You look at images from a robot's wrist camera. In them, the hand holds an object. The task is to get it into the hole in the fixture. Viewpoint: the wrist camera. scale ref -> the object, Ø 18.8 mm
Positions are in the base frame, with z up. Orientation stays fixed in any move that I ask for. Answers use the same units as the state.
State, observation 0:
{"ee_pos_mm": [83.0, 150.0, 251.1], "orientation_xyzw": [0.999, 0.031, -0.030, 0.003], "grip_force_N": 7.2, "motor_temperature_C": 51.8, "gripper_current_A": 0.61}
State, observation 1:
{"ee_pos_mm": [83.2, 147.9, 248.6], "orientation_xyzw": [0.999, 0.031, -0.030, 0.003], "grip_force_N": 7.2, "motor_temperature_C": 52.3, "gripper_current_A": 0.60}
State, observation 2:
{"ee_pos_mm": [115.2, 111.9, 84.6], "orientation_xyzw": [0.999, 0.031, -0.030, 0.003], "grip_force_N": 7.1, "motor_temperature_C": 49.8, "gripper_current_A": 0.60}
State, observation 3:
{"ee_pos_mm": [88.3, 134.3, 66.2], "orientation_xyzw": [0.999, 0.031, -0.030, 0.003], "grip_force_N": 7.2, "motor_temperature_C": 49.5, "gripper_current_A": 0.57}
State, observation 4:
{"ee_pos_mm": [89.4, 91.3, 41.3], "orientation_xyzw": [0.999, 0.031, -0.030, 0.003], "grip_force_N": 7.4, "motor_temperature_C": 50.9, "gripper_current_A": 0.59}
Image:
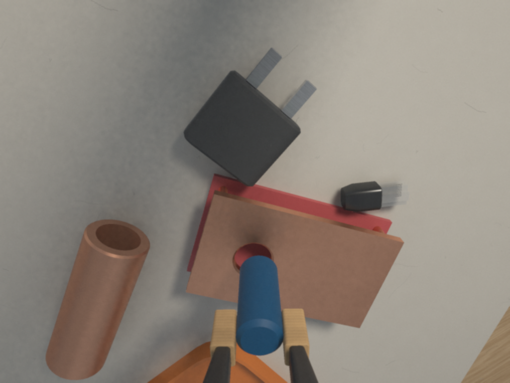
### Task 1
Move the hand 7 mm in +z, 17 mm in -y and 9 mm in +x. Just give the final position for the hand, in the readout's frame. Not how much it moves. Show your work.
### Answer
Now at [89.4, 91.3, 41.3]
Move by [9.0, -17.0, 7.0]
x: 89.4 + 9.0 = 98.4
y: 91.3 - 17.0 = 74.3
z: 41.3 + 7.0 = 48.3
Answer: [98.4, 74.3, 48.3]

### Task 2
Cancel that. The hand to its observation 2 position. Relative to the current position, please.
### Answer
[25.8, 20.6, 43.3]

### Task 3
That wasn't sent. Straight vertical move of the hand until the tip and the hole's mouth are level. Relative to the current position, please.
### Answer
[0.0, 0.0, -10.1]
